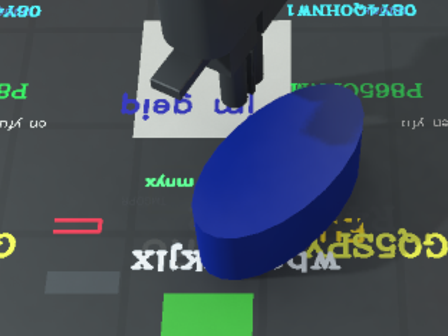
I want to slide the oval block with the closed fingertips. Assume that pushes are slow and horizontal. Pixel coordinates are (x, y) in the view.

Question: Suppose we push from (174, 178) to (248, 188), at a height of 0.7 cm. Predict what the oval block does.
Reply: It slides along with almost no turn.
